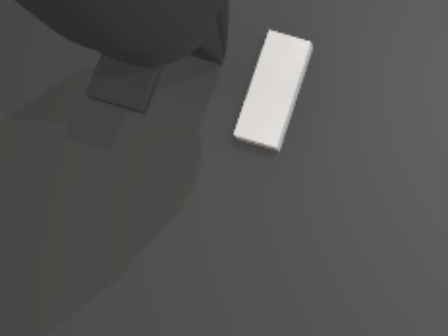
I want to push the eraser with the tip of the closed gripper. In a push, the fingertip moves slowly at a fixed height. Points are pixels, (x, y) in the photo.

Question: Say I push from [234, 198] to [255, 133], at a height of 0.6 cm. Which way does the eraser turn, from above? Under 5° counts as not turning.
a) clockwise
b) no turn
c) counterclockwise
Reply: b
